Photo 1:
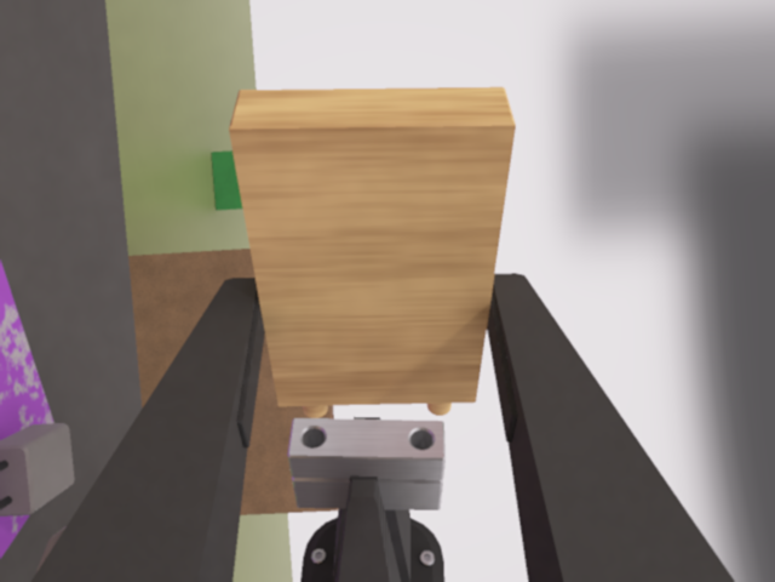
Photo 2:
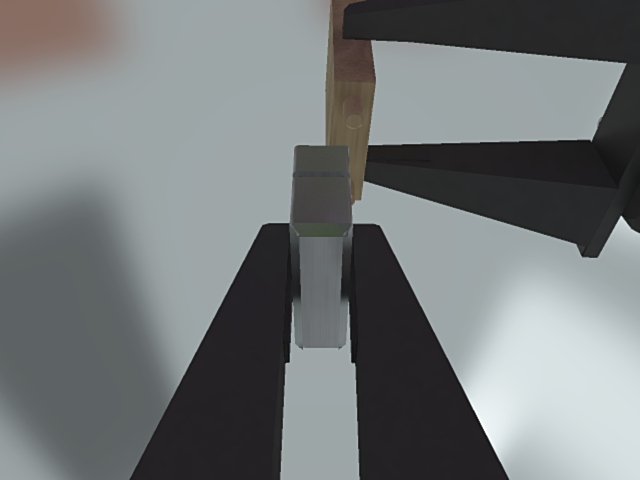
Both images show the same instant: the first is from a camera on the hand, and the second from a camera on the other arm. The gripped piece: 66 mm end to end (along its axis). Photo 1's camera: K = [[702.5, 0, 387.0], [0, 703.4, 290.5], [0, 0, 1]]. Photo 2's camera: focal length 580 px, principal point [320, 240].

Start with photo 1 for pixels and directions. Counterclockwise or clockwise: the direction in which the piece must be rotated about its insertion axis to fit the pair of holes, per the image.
clockwise

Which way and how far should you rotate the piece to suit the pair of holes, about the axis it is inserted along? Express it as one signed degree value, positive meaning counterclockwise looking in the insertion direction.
-3°

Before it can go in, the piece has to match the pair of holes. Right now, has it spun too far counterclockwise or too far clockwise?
counterclockwise

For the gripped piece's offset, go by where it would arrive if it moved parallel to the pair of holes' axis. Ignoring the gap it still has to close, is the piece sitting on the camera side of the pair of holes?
Yes

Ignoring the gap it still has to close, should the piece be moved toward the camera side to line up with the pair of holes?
No

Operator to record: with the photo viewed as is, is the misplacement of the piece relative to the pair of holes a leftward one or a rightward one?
Rightward

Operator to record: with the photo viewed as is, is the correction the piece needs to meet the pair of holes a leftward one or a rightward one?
Leftward
